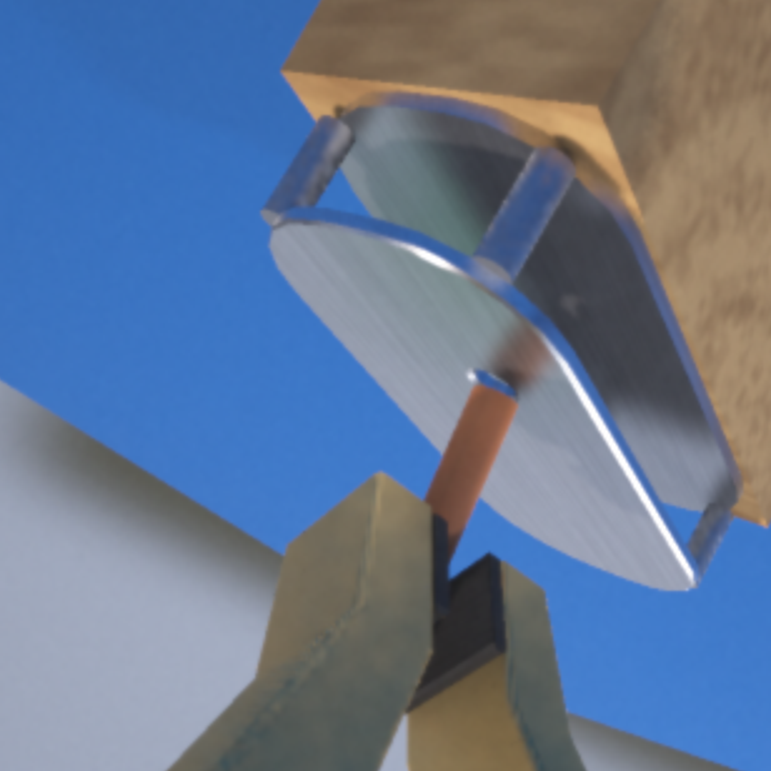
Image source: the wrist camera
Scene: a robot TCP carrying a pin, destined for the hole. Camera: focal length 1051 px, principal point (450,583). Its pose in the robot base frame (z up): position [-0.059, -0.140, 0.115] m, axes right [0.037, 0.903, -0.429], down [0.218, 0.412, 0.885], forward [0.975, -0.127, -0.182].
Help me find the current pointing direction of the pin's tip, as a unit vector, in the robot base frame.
[-0.08, -0.03, -1.00]
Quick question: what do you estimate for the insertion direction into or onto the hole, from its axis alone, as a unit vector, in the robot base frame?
[-0.03, 0.06, -1.00]
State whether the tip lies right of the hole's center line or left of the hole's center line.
Right
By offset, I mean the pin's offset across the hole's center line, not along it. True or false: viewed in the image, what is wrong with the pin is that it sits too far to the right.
True
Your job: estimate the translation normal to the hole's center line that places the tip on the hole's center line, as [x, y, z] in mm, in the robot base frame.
[1.1, -1.2, -0.1]
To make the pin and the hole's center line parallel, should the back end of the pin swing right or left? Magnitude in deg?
6° left
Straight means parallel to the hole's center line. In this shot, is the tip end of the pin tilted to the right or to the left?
It's tilted to the left.
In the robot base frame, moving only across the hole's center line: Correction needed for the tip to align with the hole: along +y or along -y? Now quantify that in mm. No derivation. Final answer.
1.2 mm -y
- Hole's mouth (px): (492,386)
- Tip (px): (495,397)
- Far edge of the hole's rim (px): (488,393)
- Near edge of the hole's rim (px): (496,378)
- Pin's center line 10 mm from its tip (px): (463,469)
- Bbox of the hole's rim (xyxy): [470, 371, 515, 400]
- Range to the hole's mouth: 13.5 cm
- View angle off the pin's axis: 74°
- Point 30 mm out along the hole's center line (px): (375,591)
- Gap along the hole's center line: 1.5 mm
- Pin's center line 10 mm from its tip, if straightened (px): (456,465)
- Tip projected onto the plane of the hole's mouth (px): (501,387)
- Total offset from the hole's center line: 1.7 mm
